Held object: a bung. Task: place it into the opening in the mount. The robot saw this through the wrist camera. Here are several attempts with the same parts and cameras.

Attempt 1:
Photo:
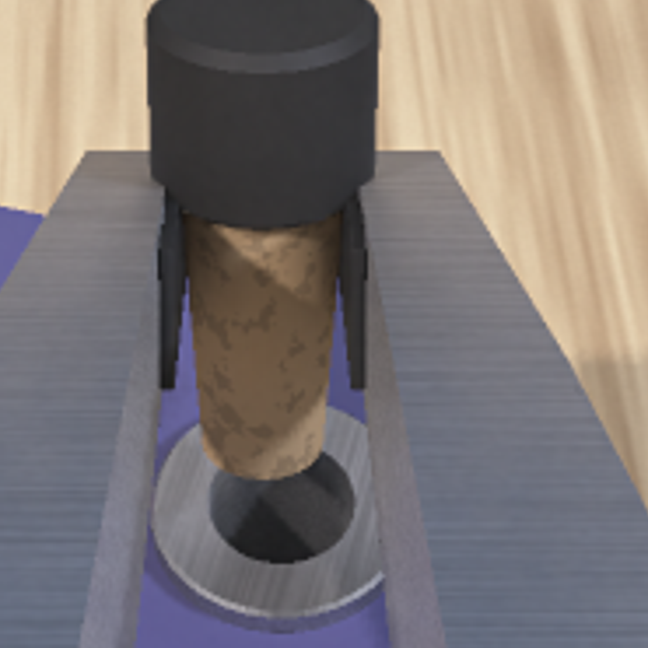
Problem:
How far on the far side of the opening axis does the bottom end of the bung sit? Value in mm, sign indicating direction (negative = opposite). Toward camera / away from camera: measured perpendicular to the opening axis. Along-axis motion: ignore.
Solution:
-1.5

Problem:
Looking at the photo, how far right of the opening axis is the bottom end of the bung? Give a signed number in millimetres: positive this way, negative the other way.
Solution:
-1.6

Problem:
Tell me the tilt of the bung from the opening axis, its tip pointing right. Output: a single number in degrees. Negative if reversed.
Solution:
0
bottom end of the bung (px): (262, 441)

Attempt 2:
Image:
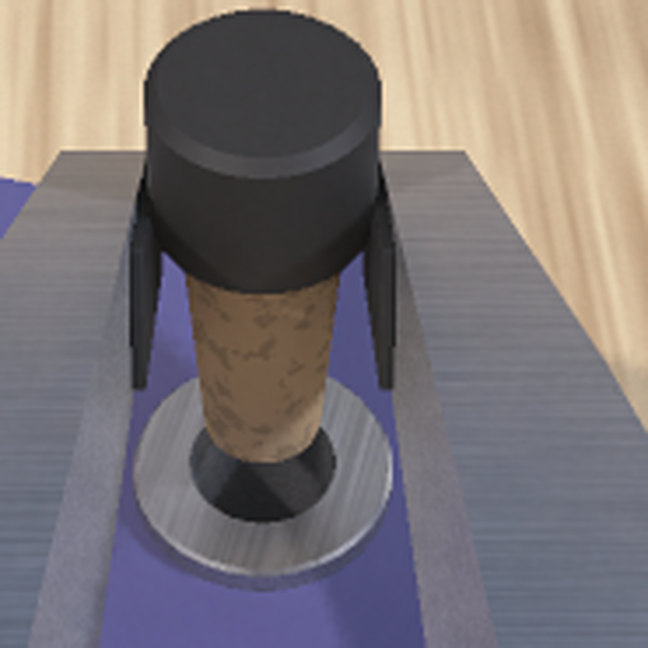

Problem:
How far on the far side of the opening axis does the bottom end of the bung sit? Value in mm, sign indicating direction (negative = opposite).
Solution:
0.0

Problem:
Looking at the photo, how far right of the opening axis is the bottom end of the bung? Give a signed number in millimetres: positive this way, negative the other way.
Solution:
0.0

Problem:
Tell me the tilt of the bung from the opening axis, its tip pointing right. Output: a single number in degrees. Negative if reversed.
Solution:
0
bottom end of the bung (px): (262, 414)

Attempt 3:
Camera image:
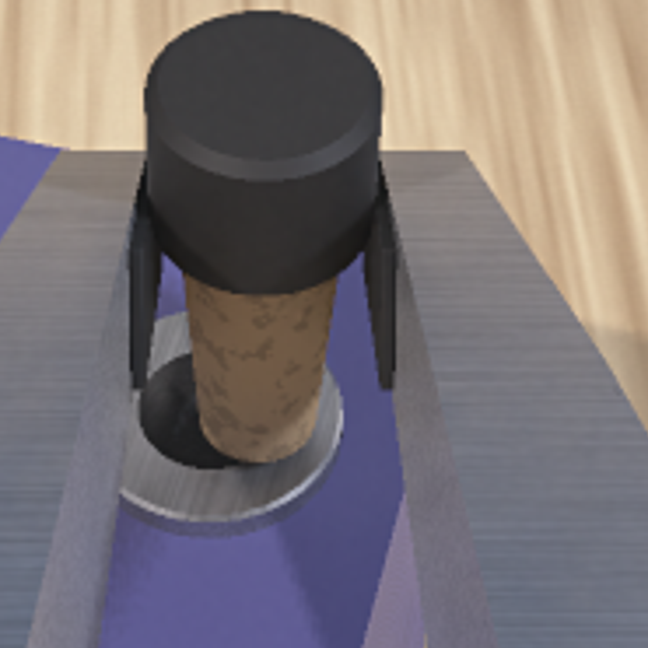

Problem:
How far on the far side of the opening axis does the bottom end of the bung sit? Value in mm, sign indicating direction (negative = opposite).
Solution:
-2.2

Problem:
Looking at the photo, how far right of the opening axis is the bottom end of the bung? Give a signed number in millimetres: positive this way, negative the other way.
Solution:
4.0

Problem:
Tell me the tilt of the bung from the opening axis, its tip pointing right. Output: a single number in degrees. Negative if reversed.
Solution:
-1
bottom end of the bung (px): (257, 413)

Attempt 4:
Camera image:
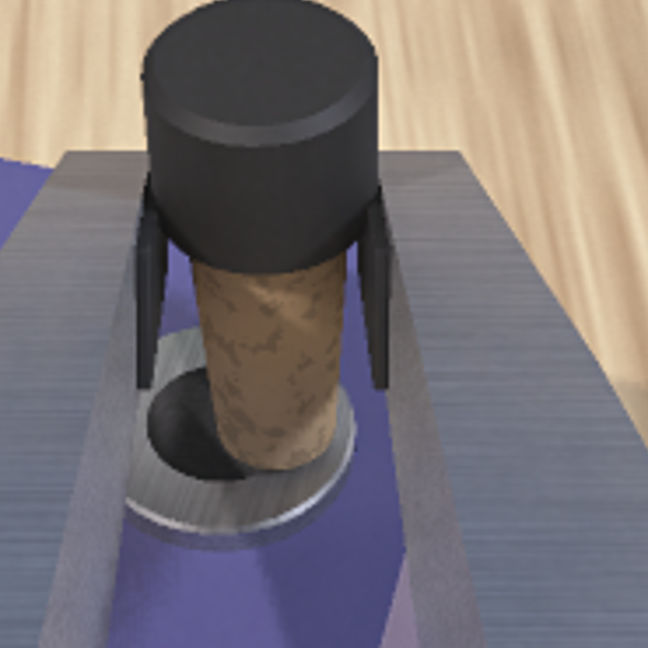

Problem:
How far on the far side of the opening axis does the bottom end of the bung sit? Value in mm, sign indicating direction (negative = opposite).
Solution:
-1.0

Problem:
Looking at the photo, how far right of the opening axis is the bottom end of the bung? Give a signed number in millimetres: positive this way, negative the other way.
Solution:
4.7

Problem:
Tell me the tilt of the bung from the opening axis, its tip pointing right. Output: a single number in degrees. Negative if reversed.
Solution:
2
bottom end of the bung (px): (276, 423)

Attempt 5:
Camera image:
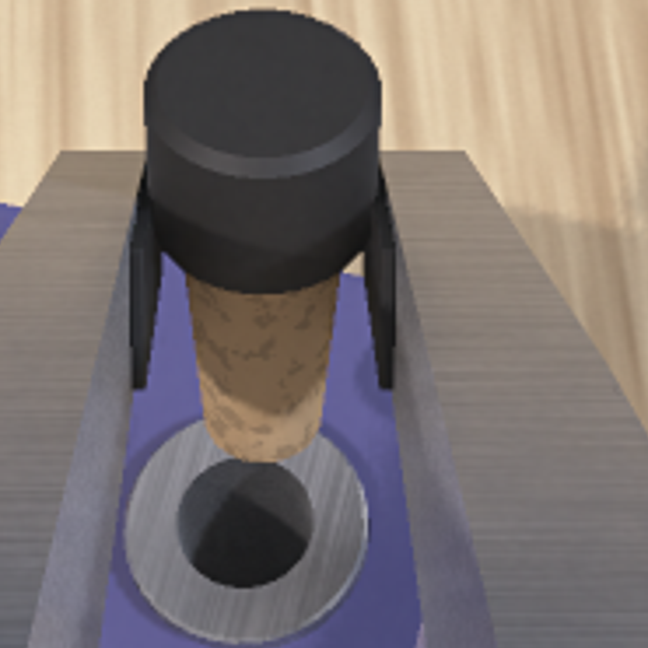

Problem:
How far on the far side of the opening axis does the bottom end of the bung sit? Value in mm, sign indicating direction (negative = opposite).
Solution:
1.8

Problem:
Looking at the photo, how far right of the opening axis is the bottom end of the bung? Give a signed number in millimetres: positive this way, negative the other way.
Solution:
3.4

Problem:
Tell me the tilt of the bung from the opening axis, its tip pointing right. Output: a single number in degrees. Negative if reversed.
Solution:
-6
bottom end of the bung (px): (262, 414)

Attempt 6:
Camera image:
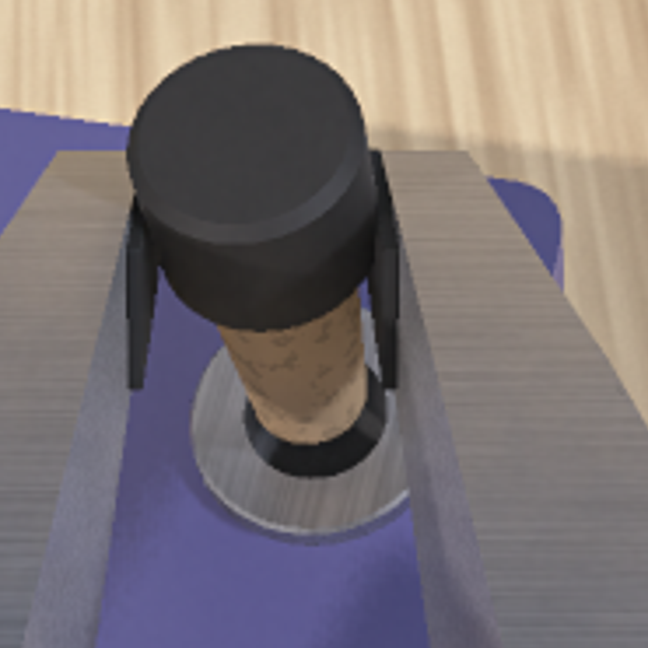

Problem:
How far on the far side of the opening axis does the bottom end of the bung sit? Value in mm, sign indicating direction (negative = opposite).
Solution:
-0.2

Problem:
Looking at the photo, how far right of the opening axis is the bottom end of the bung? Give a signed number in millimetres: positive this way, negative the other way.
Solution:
-0.1
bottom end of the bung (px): (309, 391)

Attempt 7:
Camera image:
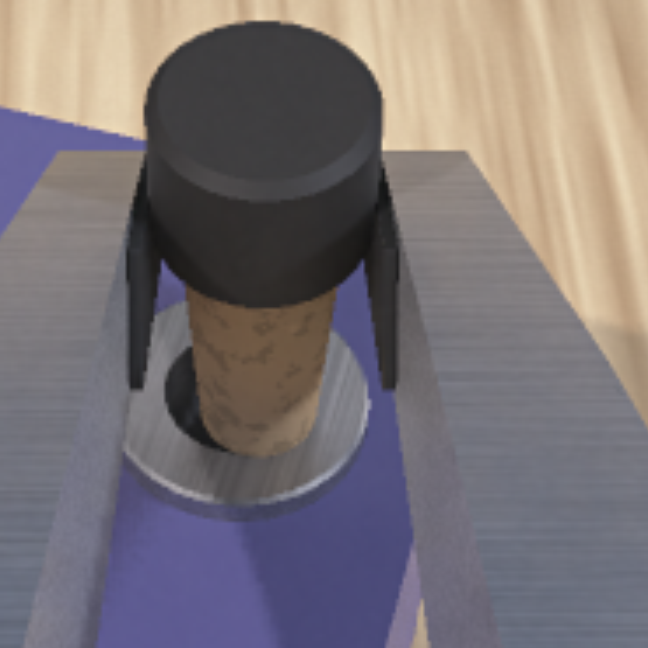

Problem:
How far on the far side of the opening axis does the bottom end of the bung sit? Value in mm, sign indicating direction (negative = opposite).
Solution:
-1.8

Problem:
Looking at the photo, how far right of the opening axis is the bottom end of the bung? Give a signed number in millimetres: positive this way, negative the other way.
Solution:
1.9

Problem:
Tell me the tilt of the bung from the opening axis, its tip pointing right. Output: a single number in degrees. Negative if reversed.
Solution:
2
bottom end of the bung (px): (258, 406)

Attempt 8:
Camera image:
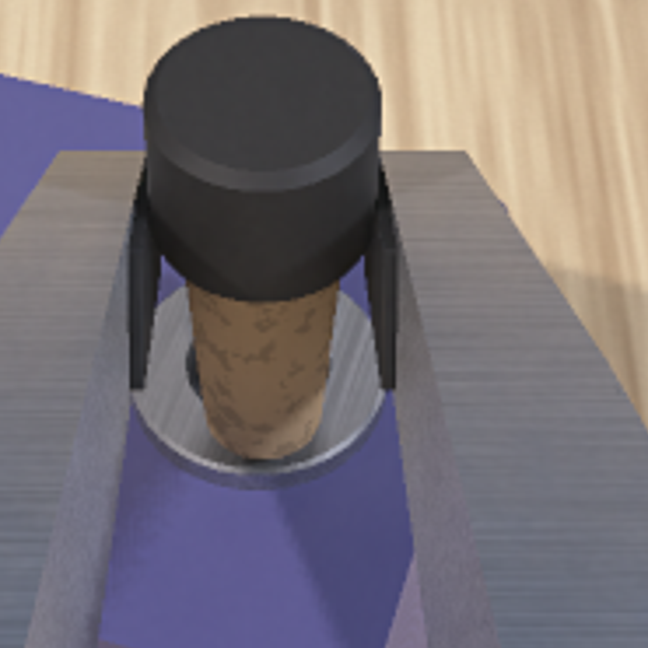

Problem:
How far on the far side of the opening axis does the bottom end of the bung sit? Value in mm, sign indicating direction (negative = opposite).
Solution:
-6.5

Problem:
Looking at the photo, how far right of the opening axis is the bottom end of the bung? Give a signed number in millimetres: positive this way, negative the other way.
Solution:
0.4

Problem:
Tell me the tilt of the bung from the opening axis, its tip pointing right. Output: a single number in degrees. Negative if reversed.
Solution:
0
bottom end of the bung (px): (263, 410)
